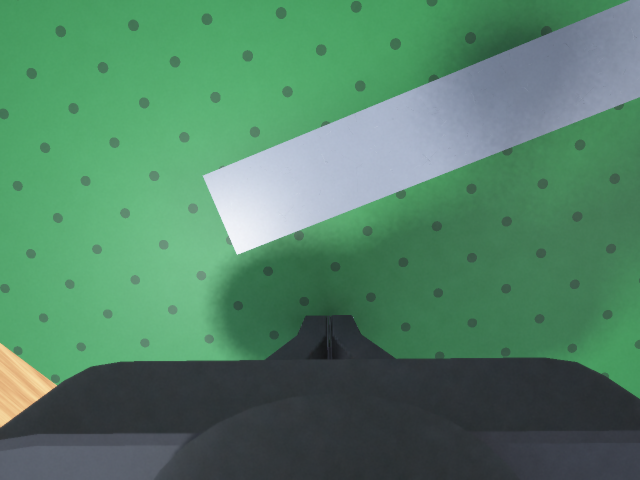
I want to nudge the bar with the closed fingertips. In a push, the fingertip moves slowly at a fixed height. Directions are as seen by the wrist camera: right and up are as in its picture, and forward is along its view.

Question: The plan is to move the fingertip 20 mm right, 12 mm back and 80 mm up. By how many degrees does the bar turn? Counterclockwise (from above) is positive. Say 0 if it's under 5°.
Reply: -21
